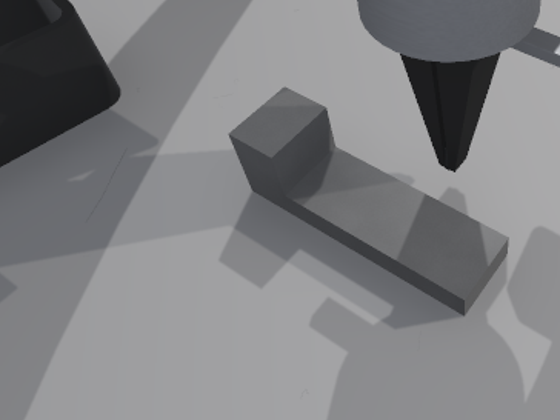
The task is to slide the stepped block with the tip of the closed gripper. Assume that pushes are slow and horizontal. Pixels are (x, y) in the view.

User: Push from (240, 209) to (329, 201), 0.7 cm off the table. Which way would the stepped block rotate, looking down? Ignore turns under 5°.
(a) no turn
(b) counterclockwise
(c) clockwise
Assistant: c
